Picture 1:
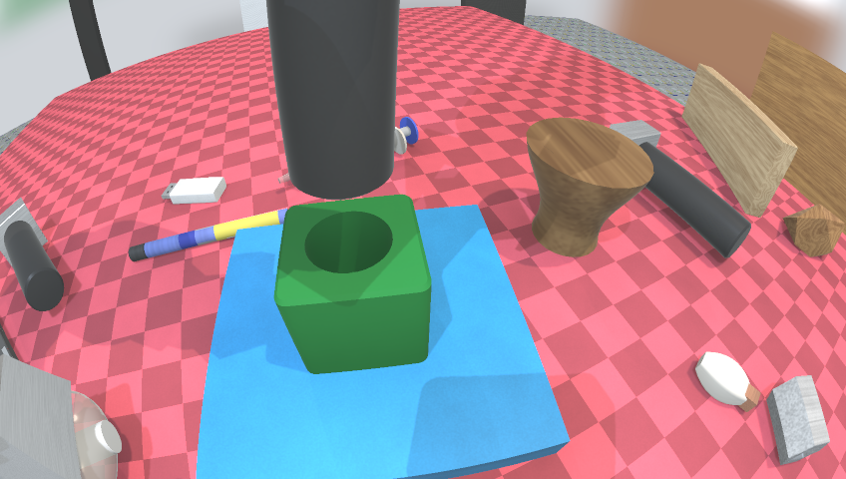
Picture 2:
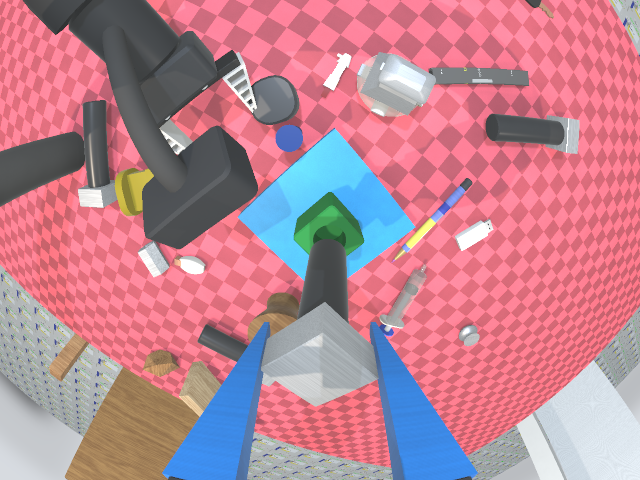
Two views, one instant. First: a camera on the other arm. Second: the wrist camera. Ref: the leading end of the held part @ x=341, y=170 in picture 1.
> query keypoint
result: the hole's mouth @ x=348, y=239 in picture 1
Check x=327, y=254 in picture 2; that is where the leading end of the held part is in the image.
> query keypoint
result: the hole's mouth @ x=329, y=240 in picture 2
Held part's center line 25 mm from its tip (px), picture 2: x=326, y=272
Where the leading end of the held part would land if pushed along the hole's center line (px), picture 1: x=352, y=243
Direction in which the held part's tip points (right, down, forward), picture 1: [-0.07, 0.70, 0.71]
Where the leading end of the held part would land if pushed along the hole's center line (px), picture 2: x=327, y=239
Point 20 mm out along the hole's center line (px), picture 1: x=339, y=185
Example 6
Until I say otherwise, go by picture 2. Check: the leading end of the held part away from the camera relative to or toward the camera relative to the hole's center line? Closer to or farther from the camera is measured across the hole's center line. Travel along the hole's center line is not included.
Toward
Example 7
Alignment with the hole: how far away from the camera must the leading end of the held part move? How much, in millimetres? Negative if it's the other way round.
0.7
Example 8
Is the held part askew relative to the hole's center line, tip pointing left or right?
Right
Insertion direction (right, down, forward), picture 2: [0.00, -0.42, 0.91]
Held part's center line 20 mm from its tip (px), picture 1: x=336, y=98
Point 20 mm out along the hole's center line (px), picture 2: x=330, y=251
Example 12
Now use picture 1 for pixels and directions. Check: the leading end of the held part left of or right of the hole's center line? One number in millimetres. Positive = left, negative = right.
-1.0
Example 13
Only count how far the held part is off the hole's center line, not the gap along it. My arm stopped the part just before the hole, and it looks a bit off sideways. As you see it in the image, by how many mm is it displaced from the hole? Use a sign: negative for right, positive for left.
-1.0 mm
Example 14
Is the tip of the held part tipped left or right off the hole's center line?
Left
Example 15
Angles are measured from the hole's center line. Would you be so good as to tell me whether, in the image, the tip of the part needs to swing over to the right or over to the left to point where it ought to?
It needs to swing 3° over to the right.
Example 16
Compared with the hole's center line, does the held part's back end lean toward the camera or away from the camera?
Toward
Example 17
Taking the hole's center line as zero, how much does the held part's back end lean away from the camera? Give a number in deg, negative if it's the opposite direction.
-2
